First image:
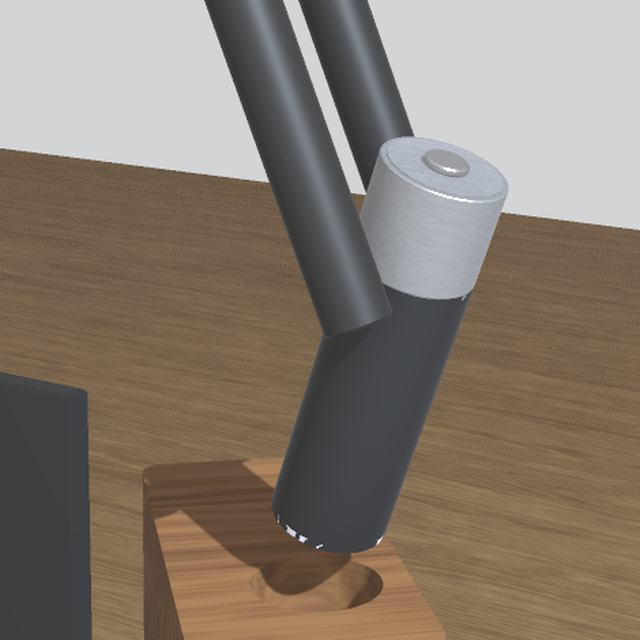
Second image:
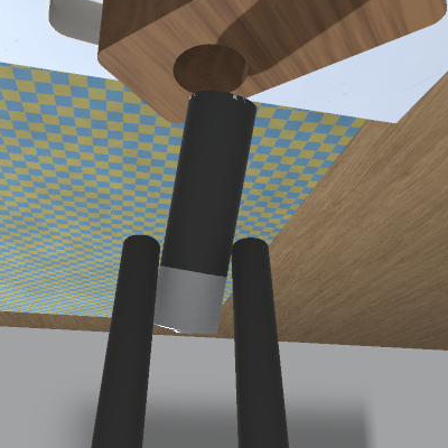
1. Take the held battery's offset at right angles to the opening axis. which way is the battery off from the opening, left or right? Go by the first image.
right
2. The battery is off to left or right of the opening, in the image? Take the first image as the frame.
Right
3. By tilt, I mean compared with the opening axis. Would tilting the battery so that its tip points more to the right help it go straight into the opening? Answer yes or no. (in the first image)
yes
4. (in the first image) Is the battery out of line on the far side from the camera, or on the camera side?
On the far side from the camera, 4 mm.
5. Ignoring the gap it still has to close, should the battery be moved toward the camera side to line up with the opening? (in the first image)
Yes
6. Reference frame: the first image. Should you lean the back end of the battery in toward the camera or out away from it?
away
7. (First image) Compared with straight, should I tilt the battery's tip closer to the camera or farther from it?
Closer to the camera.
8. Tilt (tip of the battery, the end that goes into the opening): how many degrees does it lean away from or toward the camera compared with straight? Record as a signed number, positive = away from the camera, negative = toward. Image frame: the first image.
16°
